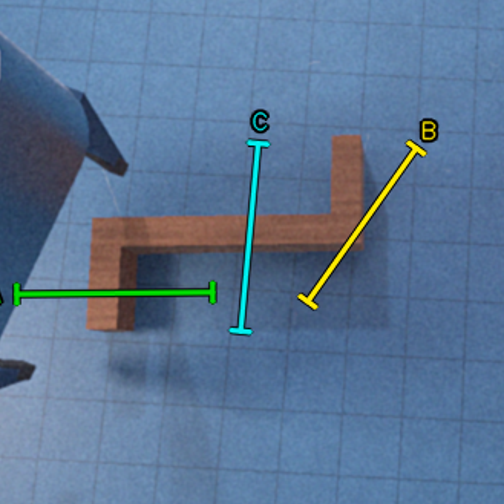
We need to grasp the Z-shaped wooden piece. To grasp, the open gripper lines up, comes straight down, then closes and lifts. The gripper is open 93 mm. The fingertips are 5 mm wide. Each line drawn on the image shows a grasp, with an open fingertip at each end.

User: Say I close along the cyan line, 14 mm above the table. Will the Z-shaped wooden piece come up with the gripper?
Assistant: Yes
